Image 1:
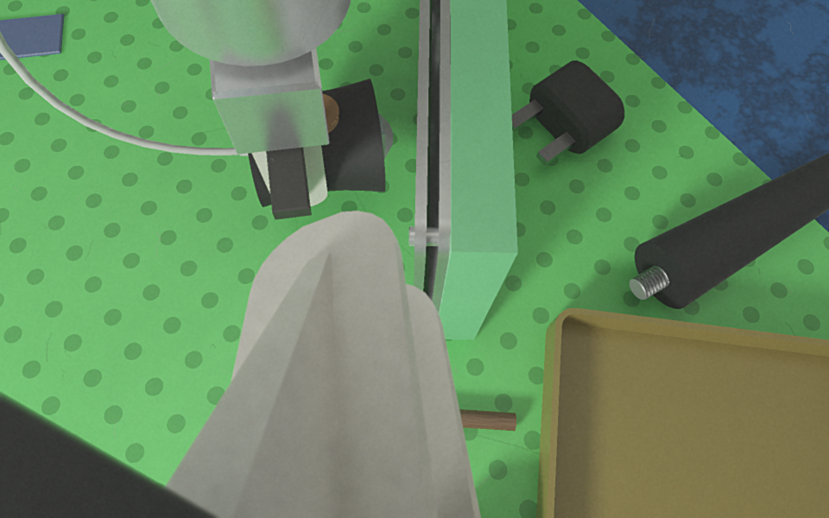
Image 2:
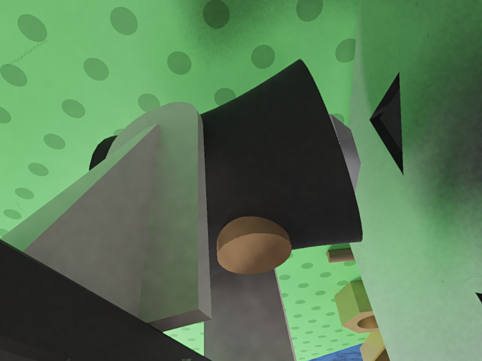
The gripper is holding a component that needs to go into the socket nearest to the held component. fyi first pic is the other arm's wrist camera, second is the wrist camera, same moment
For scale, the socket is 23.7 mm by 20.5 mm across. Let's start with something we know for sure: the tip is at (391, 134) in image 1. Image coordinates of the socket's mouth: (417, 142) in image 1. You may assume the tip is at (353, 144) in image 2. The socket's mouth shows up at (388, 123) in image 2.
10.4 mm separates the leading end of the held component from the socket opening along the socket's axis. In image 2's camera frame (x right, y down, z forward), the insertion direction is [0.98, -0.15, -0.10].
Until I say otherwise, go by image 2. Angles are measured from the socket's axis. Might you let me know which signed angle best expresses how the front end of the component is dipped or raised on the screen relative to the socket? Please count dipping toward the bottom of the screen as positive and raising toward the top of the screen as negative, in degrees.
-11°
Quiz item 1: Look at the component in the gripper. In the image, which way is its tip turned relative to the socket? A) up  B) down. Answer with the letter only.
A
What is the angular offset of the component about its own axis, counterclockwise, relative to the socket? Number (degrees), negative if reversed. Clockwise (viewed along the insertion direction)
0
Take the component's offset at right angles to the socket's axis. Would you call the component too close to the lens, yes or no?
Yes
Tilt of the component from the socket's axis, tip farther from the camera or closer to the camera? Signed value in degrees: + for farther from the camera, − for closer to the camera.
-4
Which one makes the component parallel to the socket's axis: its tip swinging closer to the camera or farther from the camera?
farther
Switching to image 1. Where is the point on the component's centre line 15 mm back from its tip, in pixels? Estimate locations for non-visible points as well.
(355, 138)
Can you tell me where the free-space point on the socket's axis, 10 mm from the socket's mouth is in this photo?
(393, 142)
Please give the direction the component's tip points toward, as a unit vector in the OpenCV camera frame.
[0.98, -0.14, 0.13]
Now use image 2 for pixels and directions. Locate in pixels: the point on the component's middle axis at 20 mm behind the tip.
(273, 172)
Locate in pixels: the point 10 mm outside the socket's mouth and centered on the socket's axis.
(347, 130)
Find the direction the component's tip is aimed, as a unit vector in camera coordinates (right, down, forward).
[0.93, -0.32, -0.18]
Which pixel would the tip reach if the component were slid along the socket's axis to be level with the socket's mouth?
(398, 137)
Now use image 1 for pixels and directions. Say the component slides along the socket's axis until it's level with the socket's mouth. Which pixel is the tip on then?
(417, 135)
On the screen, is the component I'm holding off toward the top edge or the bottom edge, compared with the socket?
top
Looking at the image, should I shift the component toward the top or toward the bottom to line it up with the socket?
Shift it toward the bottom of the image.
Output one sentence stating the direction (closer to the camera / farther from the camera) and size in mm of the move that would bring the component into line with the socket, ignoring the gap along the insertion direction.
Move it 4.9 mm farther from the camera.
